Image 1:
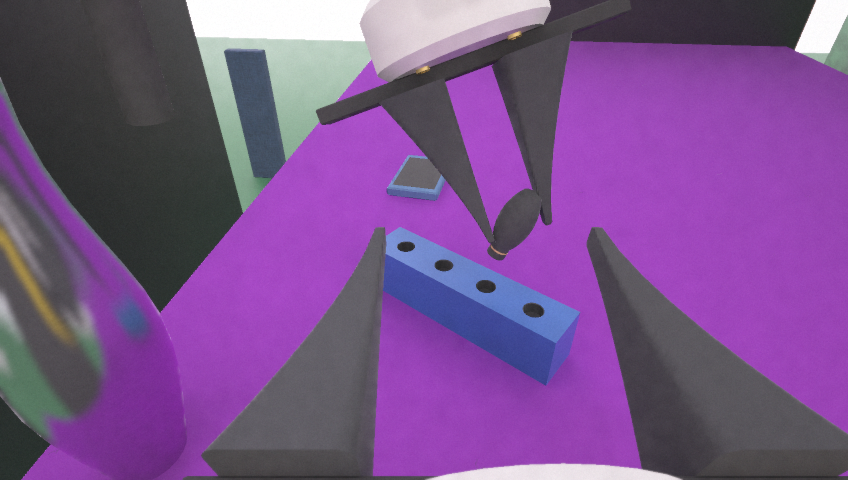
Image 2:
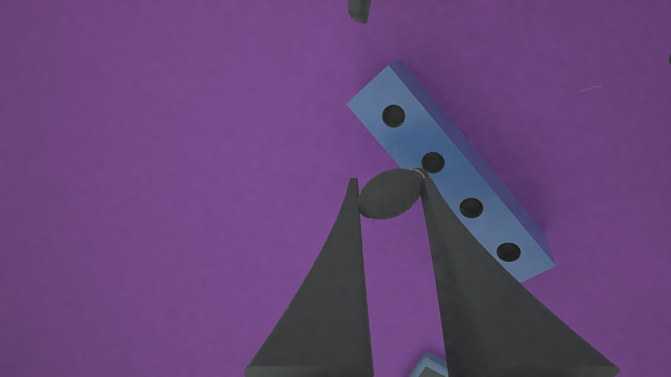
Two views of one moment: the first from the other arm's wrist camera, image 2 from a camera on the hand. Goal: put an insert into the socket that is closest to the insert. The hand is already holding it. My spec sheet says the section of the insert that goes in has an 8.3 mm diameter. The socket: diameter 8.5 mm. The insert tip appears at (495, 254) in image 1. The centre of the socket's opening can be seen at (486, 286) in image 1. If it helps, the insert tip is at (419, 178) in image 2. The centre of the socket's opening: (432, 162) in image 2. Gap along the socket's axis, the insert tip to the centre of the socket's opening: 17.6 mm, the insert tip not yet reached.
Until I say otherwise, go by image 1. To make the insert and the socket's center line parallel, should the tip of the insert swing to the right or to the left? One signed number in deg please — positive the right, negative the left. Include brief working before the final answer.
Tip at (495, 254)
30 mm back along its center line: (530, 198)
If it were straight, that would be at (501, 193)
The difference has a component of 28.8 px to the right
At about 2.56 px/mm, that's 28.8 / 2.56 = 11.2 mm
Its back end leans asin(11.2 / 30) = 22° that way, so its tip points to the left
Answer: 22
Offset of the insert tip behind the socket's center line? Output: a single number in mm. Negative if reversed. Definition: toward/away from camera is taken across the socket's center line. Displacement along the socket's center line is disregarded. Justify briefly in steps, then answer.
Image 1: tip at (495, 254), socket at (486, 286)
Image 2: tip at (419, 178), socket at (432, 162)
Let g be the gap along the axis, d the offset away from image 1's camera, and s the offset to the right in image 1
s ≈ 2.7 mm
In image 1 it looks 14.1 mm out along the axis: 0.76 g + 0.65 d - 0.01 s = 14.1
In image 2 it looks 6.5 mm out along the axis: 0.33 g + 0.94 d - 0.11 s = 6.5
Solving: g = 17.7 mm, d = 1.0 mm
Answer: 1.0
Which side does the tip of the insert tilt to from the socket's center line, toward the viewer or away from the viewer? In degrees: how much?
6° toward
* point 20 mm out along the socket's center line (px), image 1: (489, 250)
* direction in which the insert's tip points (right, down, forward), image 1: [-0.38, 0.77, 0.51]
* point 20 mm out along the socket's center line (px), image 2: (427, 180)
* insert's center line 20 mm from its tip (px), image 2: (388, 194)
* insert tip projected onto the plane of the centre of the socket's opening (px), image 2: (425, 162)
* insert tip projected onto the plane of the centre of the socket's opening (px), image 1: (492, 285)
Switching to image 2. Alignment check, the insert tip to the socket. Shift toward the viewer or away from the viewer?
toward
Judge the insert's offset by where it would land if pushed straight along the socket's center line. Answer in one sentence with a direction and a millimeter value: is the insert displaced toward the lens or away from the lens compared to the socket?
It is displaced 0.9 mm away from the lens.
